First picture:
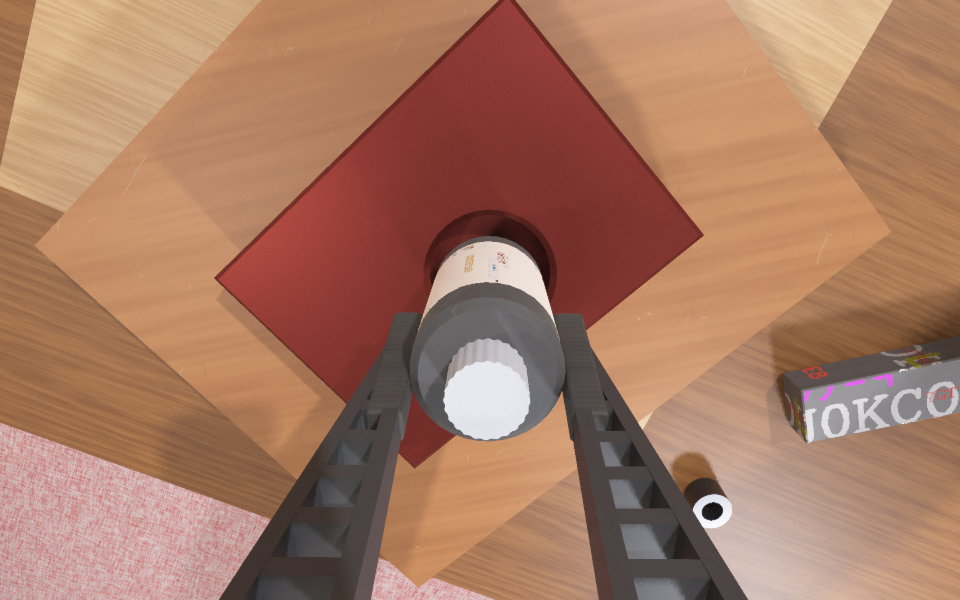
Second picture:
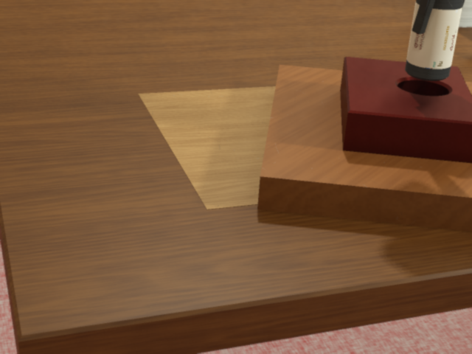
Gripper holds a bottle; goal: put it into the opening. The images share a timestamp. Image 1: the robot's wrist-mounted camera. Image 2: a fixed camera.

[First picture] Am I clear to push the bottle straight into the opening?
Yes. It's lined up and straight, so push it straight in.
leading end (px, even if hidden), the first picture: x=488, y=287
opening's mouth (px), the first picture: x=490, y=276
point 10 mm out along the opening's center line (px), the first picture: x=490, y=284
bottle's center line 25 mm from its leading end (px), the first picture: x=488, y=313
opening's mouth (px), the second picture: x=423, y=86
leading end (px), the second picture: x=426, y=74
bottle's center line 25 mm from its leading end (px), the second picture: x=432, y=42
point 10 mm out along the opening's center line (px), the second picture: x=425, y=73
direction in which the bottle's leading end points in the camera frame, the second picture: [-0.06, 0.90, 0.44]
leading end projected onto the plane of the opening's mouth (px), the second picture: x=424, y=86
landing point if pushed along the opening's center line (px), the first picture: x=489, y=279
